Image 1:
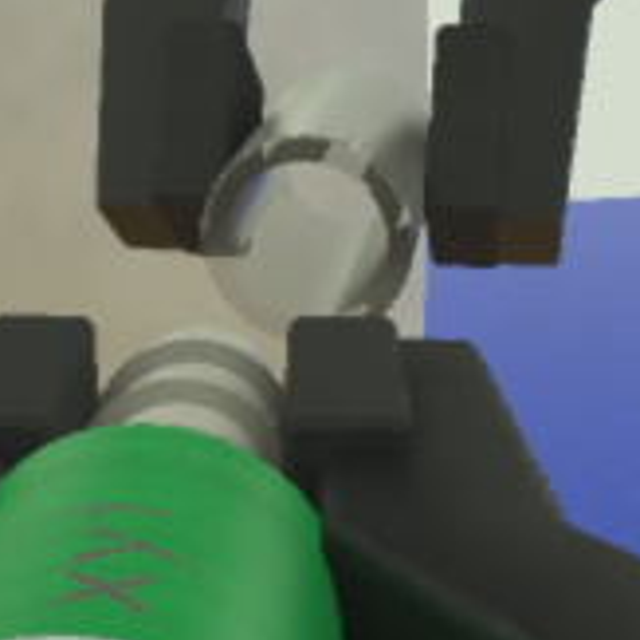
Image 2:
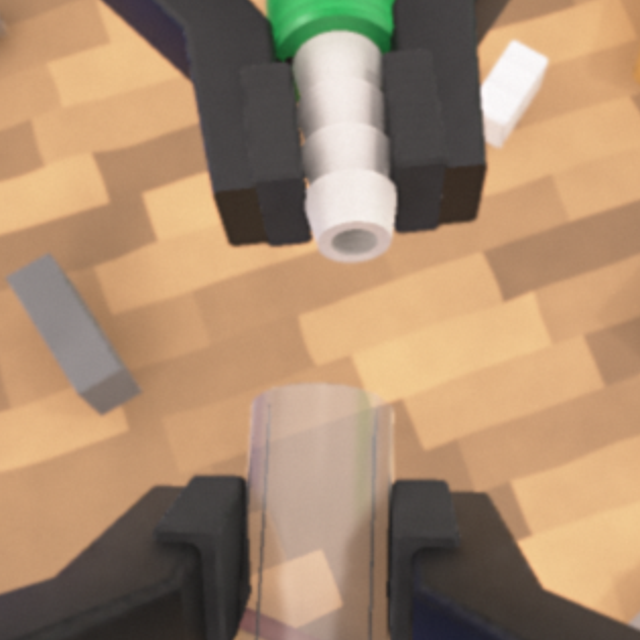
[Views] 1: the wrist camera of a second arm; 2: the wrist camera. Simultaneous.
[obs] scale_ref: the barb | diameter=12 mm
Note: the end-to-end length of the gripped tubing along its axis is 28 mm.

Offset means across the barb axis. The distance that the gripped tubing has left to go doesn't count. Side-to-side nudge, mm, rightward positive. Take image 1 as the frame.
-5 mm
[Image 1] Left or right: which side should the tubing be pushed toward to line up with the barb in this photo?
left
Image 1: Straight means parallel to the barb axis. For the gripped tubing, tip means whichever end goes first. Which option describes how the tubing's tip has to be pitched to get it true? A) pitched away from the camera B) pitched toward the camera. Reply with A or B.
B
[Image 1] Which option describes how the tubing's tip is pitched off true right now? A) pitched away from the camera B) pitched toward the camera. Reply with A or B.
A
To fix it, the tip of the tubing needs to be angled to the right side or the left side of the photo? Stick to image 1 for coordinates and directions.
It needs to be angled to the right side.
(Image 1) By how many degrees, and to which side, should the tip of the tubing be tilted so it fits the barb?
6° to the right
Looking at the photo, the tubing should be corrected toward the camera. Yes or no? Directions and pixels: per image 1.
No
